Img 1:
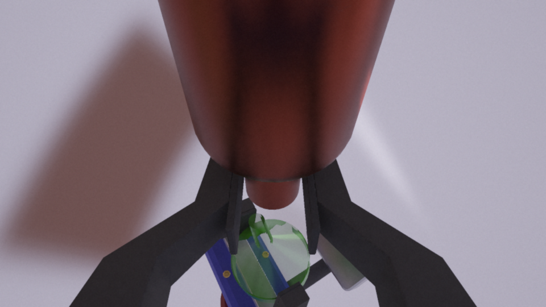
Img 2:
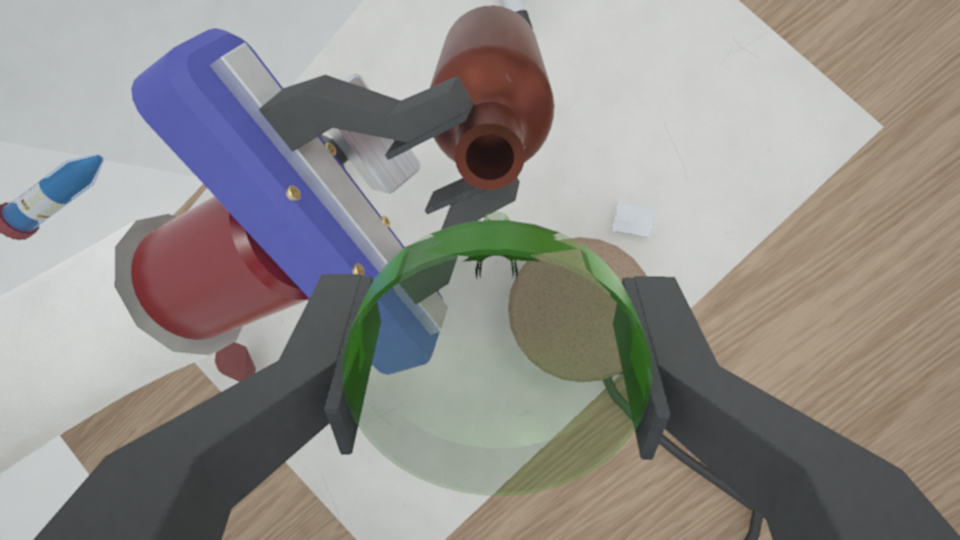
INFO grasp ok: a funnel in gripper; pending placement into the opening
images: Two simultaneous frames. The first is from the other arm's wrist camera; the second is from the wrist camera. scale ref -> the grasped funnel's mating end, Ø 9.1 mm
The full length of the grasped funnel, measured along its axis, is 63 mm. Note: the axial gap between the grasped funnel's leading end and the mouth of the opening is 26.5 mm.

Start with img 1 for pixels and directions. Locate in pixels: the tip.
[256, 220]
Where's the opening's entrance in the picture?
[272, 185]
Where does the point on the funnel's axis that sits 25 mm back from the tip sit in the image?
[263, 240]
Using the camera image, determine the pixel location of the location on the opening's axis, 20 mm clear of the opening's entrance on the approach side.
[272, 210]
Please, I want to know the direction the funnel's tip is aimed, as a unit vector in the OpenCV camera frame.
[-0.10, -0.56, -0.82]
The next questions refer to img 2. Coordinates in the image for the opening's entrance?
[489, 157]
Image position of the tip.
[496, 224]
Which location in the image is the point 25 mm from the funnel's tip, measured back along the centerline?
[496, 270]
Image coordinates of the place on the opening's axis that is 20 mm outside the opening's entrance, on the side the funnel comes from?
[489, 189]
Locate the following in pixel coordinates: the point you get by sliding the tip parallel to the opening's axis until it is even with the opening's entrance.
[496, 179]
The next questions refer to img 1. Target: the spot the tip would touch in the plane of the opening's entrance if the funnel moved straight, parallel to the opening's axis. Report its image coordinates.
[254, 189]
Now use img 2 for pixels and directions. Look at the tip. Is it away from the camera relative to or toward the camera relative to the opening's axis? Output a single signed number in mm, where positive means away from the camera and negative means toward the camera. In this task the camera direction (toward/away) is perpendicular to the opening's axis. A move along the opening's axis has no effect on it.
6.7
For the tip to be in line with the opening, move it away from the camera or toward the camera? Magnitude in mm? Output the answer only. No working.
Toward, 6.7 mm
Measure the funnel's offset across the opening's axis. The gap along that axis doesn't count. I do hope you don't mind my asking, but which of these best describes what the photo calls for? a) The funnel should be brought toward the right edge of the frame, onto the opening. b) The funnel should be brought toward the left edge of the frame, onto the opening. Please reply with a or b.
b
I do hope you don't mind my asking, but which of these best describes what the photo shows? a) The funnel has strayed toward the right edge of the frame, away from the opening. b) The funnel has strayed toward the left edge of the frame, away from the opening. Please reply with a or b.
a
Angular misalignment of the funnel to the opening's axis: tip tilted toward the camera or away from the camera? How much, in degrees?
Away, 7°
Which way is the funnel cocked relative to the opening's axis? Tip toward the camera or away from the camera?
Away
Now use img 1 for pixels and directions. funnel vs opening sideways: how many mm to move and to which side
6.8 mm, right
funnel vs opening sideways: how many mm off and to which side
6.8 mm, left
